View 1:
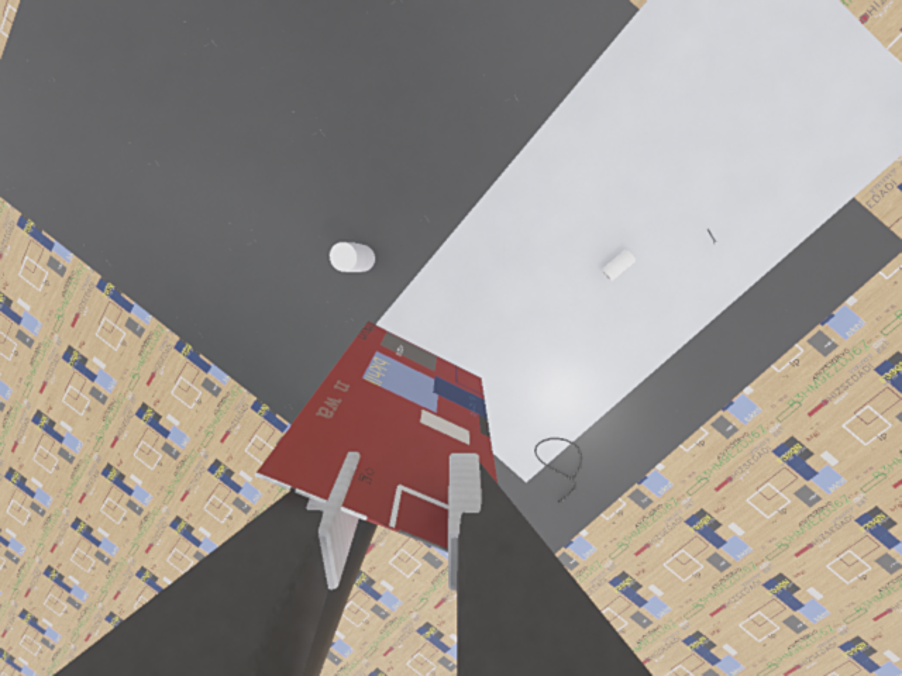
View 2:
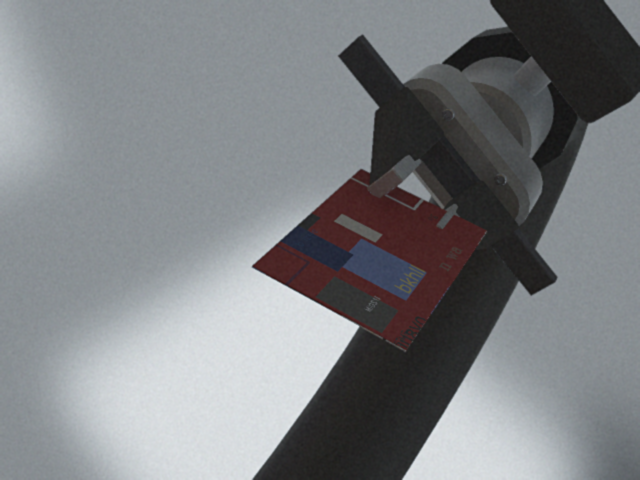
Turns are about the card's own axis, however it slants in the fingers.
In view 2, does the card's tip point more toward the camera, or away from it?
Toward
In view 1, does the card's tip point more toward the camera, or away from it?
Away
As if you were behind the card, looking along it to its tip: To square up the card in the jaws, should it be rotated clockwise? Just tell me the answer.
No
